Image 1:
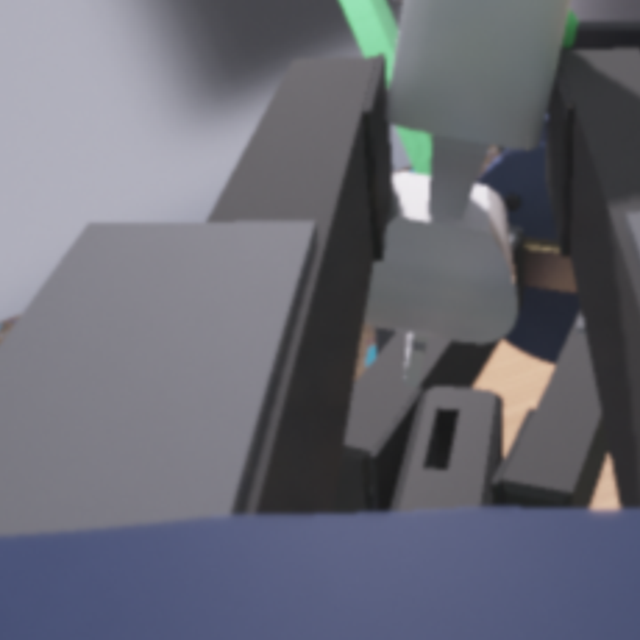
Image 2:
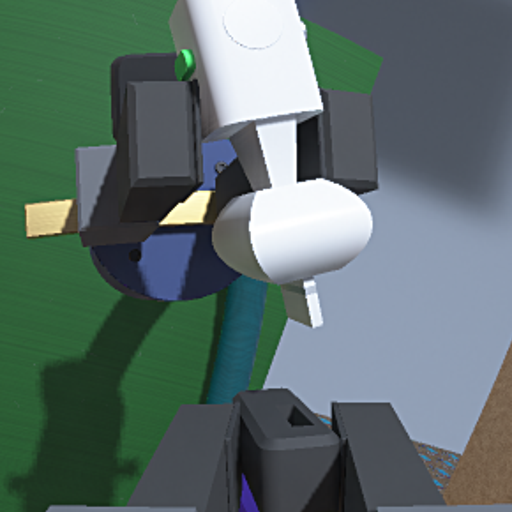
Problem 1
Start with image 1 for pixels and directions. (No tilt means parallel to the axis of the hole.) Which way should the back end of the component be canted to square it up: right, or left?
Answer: It should be canted left.
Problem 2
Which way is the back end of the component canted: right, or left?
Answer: It's canted right.
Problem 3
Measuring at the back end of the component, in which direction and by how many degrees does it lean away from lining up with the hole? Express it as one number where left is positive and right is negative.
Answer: -12°
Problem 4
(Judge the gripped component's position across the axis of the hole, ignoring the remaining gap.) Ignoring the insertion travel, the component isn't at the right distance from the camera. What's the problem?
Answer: It's too close to the camera.
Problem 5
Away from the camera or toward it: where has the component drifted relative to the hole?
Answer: Toward it
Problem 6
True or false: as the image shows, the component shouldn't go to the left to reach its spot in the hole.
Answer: True
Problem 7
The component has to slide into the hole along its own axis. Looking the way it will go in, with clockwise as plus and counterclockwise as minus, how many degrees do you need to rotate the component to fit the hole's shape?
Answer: +6°
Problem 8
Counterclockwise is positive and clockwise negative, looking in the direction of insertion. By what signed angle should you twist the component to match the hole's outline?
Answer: -6°
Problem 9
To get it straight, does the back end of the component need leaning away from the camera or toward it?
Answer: Toward the camera
